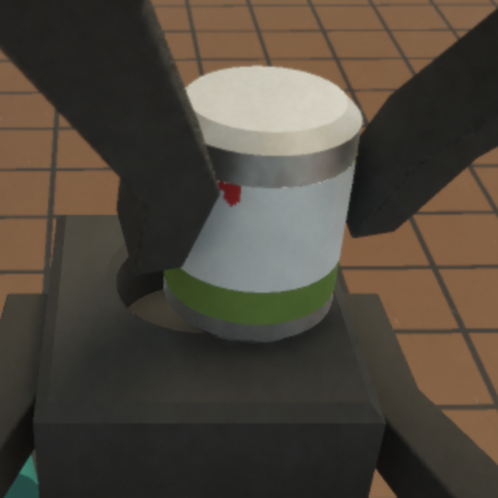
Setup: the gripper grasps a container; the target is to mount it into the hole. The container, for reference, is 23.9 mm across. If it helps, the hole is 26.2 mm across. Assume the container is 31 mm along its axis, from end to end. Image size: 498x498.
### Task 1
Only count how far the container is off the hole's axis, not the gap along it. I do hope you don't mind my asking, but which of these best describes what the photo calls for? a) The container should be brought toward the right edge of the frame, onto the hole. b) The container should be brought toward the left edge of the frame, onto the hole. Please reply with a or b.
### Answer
b

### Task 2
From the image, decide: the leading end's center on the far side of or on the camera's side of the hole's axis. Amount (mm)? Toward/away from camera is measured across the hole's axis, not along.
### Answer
camera's side, 6 mm

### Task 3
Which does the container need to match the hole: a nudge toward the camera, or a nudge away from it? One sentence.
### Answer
It needs a nudge away from the camera.

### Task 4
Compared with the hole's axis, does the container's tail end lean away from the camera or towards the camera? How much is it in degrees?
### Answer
0°
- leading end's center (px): [246, 300]
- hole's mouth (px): [203, 274]
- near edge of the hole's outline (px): [197, 326]
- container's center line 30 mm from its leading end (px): [265, 104]
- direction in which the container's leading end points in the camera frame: [0.00, 0.80, 0.60]
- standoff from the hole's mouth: 0 mm
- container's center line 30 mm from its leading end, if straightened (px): [265, 104]
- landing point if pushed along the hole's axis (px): [246, 300]
